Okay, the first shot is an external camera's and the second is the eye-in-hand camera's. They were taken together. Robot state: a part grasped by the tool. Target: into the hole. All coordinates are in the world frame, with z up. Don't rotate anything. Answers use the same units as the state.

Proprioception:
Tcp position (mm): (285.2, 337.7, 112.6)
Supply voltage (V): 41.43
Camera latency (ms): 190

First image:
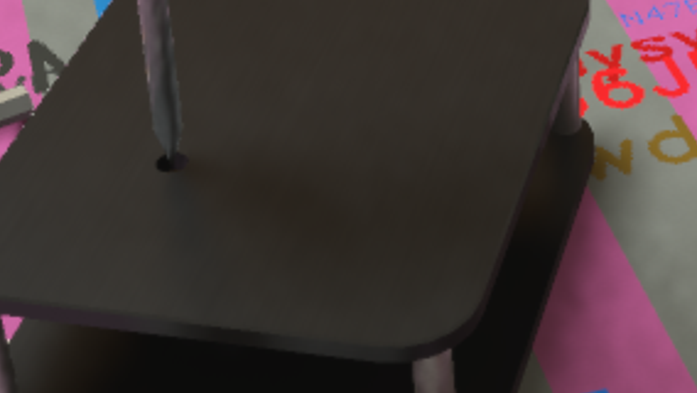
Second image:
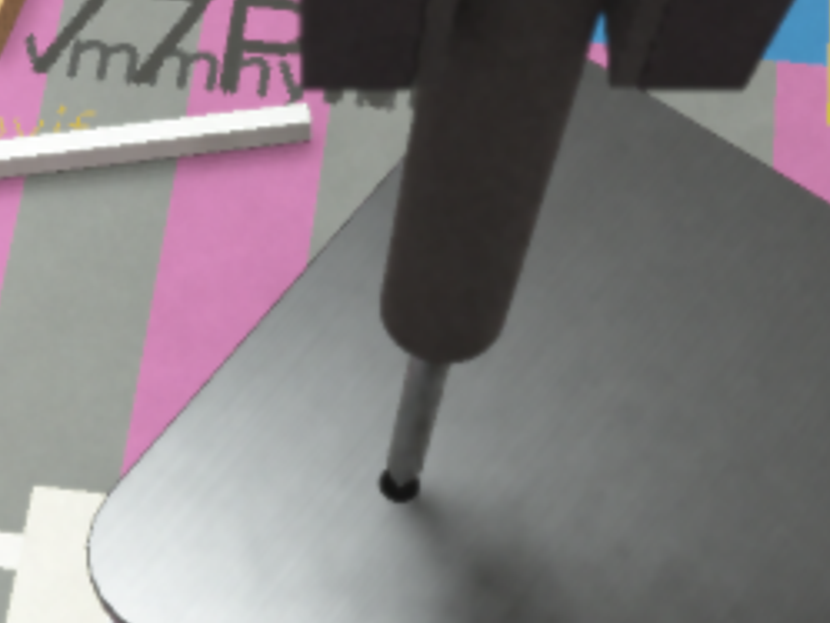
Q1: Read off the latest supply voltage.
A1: 41.43 V
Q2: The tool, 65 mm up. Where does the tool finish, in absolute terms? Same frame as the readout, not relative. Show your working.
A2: Now at (285.2, 337.7, 112.6)
Move by (0.0, 0.0, 65.0)
x: 285.2 + 0.0 = 285.2
y: 337.7 + 0.0 = 337.7
z: 112.6 + 65.0 = 177.6
=> (285.2, 337.7, 177.6)
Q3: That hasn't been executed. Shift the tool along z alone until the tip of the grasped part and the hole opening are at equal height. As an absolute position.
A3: (285.2, 337.7, 112.4)
